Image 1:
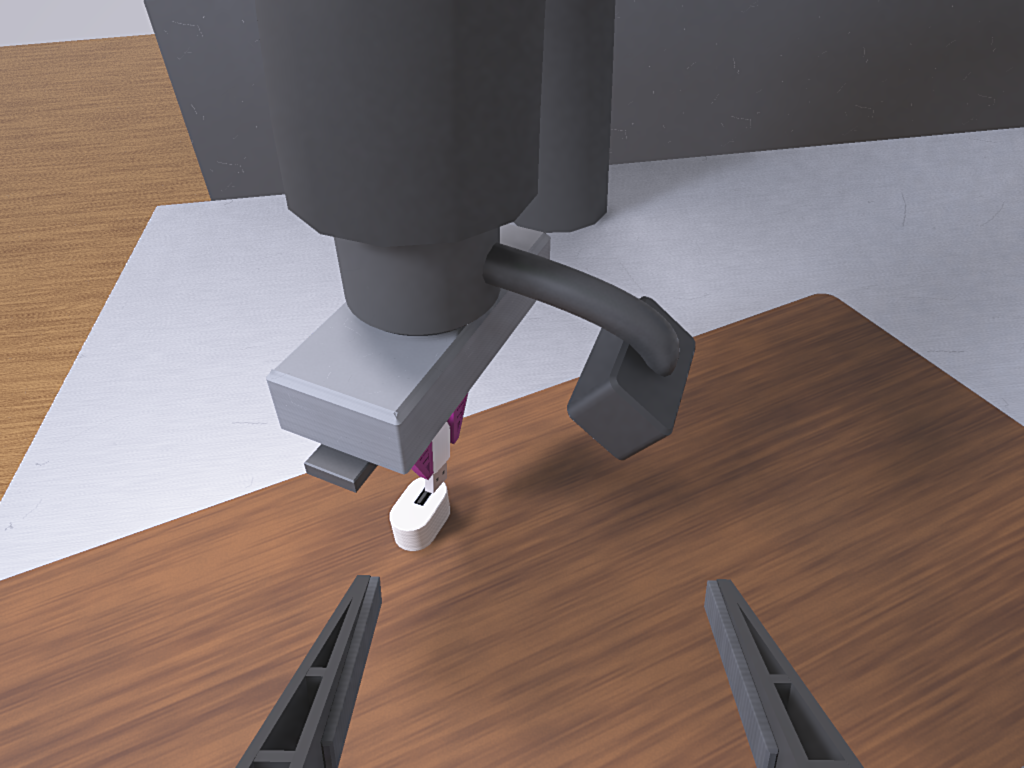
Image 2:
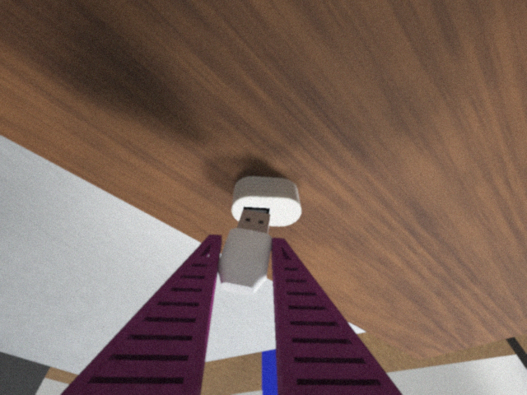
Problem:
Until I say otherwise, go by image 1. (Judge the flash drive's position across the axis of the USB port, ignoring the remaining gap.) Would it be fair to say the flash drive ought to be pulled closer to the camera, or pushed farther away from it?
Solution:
pushed

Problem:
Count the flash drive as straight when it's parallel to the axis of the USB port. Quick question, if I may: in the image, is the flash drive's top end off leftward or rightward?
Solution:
It is off 6.4° rightward.

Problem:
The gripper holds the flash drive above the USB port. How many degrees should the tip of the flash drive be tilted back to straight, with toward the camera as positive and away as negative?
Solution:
-7.4°

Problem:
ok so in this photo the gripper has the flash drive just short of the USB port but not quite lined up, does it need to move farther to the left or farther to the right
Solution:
farther to the left

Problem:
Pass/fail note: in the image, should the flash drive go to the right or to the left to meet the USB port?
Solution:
To the left

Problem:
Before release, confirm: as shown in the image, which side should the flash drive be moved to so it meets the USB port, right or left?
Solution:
Left
